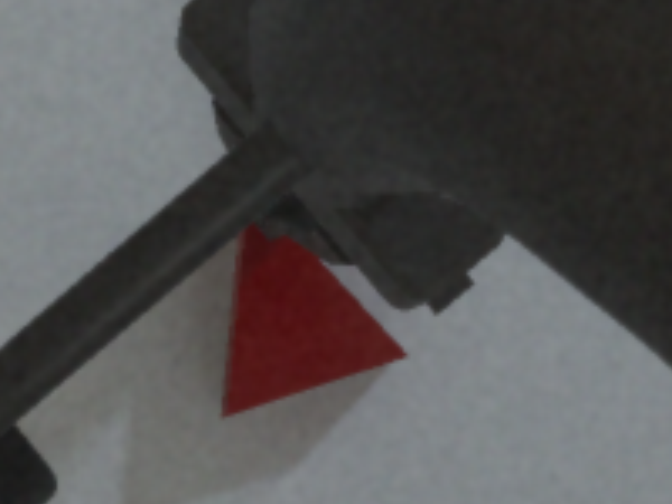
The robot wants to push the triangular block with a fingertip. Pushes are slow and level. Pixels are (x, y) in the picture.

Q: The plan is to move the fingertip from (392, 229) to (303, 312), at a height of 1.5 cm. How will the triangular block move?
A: It slides along with almost no turn.
